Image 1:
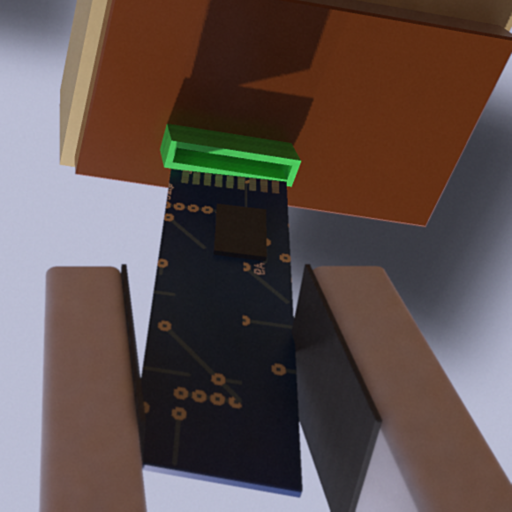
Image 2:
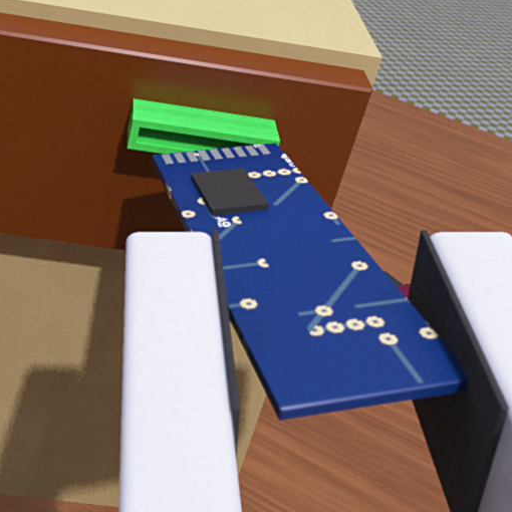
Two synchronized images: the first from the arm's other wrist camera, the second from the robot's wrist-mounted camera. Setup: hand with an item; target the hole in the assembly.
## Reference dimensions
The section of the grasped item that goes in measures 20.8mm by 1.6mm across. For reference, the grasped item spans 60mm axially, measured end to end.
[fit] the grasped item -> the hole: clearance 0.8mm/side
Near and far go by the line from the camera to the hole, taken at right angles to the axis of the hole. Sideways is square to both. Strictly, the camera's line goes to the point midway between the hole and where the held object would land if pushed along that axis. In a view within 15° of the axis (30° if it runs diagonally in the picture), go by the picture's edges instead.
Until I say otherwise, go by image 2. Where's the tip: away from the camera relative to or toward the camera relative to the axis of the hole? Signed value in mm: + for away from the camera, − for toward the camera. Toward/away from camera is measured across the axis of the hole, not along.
-0.5
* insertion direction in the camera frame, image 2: [0.00, -0.50, 0.87]
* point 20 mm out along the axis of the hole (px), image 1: [256, 224]
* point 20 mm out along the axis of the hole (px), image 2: [211, 216]
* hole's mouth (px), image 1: [232, 164]
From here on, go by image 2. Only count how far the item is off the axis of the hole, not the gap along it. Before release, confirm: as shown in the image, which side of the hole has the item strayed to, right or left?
Right
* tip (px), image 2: [214, 152]
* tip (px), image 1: [227, 177]
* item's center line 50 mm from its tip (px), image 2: [337, 337]
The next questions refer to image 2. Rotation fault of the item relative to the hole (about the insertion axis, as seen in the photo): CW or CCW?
CCW
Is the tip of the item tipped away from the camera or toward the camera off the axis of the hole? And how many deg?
away, 6°
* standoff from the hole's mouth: 3.7 mm
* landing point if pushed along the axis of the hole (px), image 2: [212, 141]
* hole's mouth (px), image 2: [203, 144]
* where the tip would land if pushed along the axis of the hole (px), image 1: [223, 167]
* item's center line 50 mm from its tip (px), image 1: [216, 407]
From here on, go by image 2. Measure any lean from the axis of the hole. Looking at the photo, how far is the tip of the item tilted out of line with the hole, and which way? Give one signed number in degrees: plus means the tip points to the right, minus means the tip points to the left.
-12°
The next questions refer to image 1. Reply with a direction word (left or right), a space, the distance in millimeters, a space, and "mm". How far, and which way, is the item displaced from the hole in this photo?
left 1.7 mm
